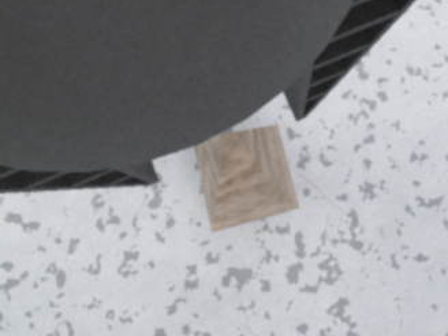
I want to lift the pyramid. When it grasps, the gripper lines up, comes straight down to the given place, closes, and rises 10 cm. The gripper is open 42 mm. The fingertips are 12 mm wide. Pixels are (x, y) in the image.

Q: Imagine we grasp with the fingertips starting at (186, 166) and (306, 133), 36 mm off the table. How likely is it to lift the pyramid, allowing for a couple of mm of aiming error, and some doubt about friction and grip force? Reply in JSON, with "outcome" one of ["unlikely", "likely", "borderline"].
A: {"outcome": "likely"}
